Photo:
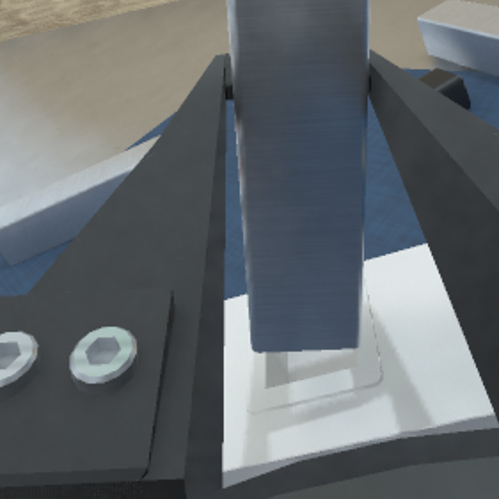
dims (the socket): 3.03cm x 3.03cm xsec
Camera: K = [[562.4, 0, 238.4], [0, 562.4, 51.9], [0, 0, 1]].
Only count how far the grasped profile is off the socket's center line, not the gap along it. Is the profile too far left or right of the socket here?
right
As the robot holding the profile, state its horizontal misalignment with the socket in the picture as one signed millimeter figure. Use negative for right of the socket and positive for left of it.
-2.1 mm
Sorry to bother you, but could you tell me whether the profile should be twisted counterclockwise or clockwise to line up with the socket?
Clockwise
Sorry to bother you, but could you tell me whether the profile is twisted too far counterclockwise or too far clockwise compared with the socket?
Counterclockwise
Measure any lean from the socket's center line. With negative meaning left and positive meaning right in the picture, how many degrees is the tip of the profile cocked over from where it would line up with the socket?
-19°
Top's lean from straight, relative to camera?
6° toward the camera.
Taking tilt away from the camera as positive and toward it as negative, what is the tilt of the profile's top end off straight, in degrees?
-6°
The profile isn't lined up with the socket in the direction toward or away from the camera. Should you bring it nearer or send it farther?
Farther
